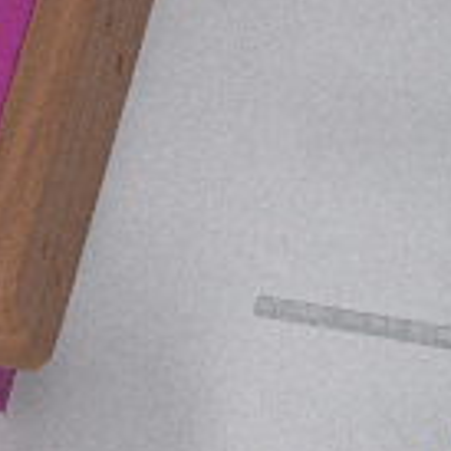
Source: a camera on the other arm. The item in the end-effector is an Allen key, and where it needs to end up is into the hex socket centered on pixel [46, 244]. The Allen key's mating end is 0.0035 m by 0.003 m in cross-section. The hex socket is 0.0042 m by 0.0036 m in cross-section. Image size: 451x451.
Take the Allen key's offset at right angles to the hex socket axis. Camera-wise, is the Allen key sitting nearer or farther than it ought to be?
farther
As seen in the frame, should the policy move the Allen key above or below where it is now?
Above
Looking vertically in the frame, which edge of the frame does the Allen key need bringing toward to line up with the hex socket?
The top edge
